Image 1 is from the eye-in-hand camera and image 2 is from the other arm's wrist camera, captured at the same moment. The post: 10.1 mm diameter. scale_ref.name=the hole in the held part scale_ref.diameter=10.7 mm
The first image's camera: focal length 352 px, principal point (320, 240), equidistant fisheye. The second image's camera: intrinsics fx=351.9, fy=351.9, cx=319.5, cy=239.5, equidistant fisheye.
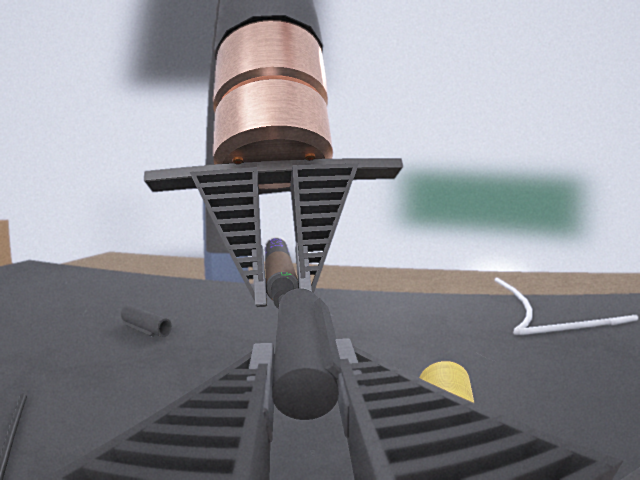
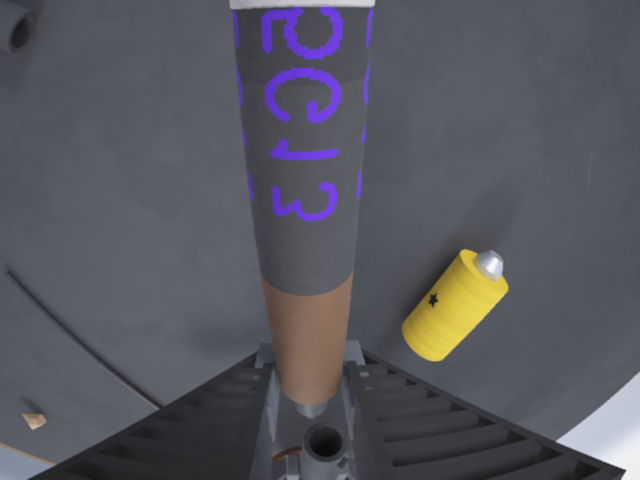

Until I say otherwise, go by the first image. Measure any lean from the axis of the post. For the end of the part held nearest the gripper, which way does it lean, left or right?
left
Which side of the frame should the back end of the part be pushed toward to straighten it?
Right
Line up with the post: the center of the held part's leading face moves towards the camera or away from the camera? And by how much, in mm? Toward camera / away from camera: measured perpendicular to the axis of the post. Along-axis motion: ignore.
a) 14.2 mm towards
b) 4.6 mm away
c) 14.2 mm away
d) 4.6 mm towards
b
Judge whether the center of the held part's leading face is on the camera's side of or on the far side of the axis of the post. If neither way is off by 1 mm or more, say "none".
camera's side
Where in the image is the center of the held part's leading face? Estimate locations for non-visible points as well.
(299, 307)
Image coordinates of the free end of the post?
(286, 309)
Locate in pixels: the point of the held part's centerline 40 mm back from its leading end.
(303, 373)
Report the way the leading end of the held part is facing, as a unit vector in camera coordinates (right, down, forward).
[-0.08, -0.21, 0.98]
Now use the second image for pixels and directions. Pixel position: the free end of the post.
(311, 414)
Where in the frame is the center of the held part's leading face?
(325, 441)
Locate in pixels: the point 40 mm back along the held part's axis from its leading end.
(316, 469)
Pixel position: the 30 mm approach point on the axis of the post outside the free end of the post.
(312, 443)
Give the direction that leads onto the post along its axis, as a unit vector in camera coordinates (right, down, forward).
[0.01, -0.77, -0.64]
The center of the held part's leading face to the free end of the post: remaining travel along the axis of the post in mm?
11.9 mm
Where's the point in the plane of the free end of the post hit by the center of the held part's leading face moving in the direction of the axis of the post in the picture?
(326, 429)
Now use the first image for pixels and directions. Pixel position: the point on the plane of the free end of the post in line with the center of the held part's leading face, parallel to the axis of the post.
(296, 295)
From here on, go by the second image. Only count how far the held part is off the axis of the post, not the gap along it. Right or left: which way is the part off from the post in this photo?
It's off to the right.
